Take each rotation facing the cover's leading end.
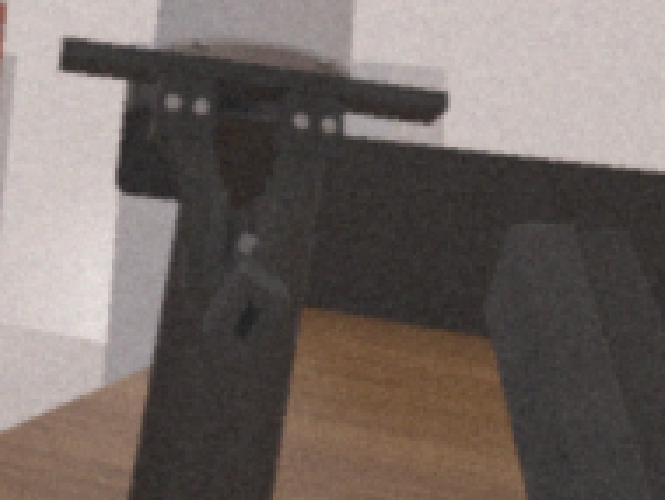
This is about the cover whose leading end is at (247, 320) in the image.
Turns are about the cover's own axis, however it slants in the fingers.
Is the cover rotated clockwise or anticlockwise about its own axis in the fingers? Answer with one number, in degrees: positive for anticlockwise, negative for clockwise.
-22
